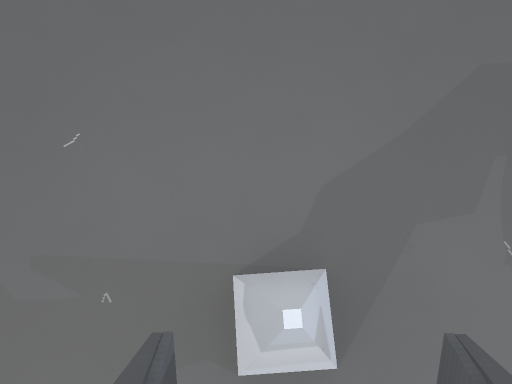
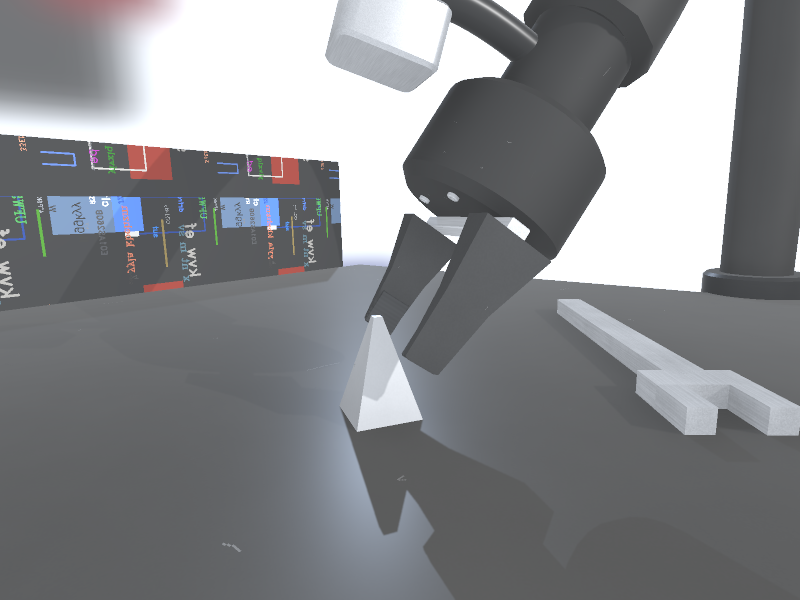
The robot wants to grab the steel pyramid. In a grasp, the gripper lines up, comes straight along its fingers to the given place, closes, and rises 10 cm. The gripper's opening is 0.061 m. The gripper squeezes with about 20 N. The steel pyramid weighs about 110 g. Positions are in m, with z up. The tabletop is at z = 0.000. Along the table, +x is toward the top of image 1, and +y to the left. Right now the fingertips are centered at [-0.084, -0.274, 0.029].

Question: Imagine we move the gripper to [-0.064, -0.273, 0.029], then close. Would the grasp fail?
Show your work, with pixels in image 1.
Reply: Open fingertips: [176, 269] and [423, 270]
Their height above the table: 0.029 m
Way in: clear.
The fingers overlap it by 0.020 m from their tips.
Width at the pads: 0.014 m
Once gripped, the pads press on it about 15° from head-on.
Weight: about 110 g
Center of mass: [285, 320]
The pads can hold that.
Answer: No

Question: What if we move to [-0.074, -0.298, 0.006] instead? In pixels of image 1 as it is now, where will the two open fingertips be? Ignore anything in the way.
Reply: [274, 316] and [487, 317]

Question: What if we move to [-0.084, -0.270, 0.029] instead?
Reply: [161, 358] and [422, 360]
